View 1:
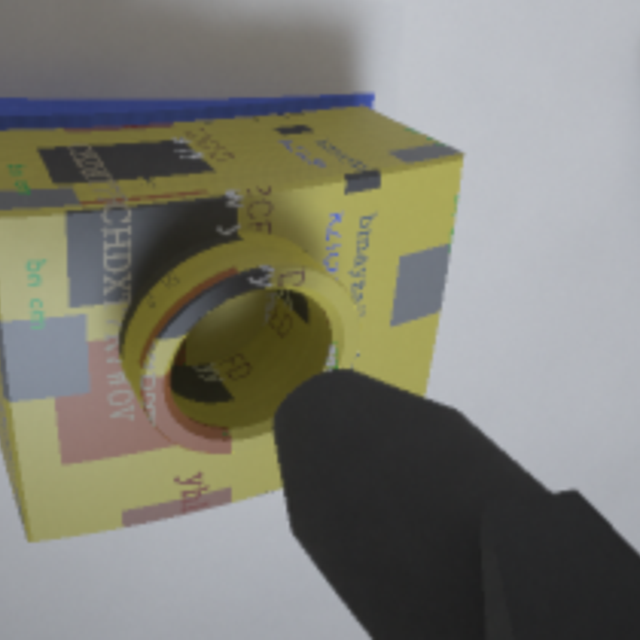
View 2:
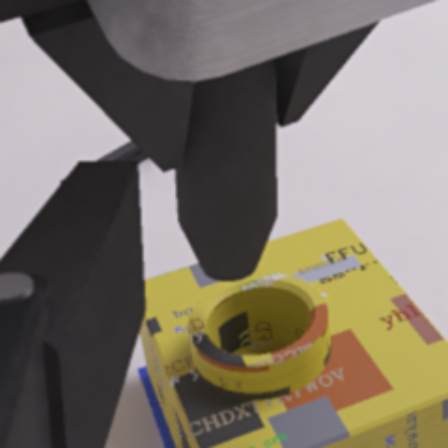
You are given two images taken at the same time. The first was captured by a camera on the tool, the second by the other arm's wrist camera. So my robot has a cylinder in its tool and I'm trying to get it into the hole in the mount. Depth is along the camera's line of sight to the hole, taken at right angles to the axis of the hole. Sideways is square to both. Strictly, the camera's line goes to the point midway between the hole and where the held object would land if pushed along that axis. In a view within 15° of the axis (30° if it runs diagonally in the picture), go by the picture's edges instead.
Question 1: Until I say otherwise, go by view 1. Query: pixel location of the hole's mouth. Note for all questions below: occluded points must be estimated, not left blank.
(258, 367)

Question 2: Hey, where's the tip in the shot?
(320, 407)

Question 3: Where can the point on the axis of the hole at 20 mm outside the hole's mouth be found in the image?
(336, 457)

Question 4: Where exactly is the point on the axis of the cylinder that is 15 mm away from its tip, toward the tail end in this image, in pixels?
(394, 493)

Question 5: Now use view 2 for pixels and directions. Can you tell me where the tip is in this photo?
(229, 265)

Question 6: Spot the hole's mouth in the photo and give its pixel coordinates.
(257, 315)

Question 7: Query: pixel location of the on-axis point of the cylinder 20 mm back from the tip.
(226, 186)

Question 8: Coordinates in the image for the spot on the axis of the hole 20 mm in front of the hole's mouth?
(248, 243)

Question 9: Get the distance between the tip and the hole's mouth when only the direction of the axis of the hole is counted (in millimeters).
15.9

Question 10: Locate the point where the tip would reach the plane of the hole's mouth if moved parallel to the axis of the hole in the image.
(238, 322)

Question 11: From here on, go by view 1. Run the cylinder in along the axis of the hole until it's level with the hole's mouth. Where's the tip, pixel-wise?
(258, 339)

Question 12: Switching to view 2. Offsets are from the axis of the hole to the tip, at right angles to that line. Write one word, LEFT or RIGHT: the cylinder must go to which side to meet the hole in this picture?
RIGHT

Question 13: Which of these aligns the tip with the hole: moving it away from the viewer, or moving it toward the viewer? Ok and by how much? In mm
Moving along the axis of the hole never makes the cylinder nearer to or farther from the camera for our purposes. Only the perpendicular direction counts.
1.4 mm away

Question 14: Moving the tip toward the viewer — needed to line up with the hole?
No

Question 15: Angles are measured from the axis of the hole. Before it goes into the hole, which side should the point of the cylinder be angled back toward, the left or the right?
It should be angled back toward the right.

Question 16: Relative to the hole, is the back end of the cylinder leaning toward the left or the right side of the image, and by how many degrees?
Toward the right side, 5.0 degrees

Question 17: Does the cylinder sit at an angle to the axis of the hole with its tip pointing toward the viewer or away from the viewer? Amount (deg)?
1.9 degrees toward
